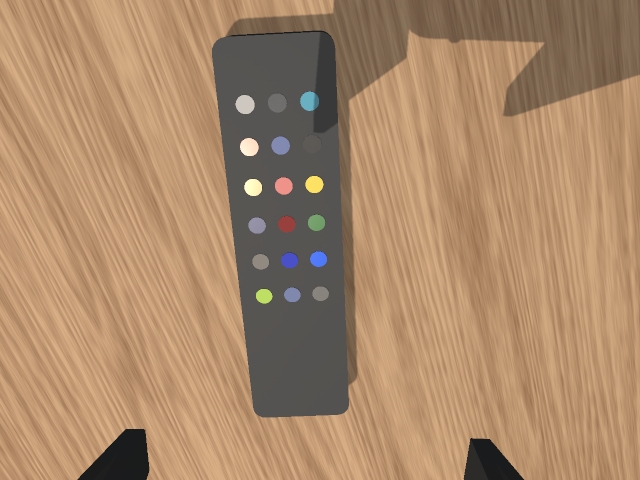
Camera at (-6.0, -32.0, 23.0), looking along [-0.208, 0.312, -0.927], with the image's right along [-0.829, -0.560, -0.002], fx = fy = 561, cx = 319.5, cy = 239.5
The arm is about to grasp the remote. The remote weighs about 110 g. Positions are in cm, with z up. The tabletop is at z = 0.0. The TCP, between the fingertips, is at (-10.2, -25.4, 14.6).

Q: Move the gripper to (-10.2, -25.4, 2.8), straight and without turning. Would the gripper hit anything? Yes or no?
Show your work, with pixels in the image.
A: Path of the gripper's tip: (307, 454) to (314, 231)
Height above the table: 14.6 cm to 2.8 cm
Nothing is in the way.
Answer: No

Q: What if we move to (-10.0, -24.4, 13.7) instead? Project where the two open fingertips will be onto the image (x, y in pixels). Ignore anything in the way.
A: (129, 447) and (419, 455)

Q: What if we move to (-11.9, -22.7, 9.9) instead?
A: (201, 420) and (412, 425)

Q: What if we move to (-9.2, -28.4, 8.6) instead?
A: (231, 199) and (458, 206)
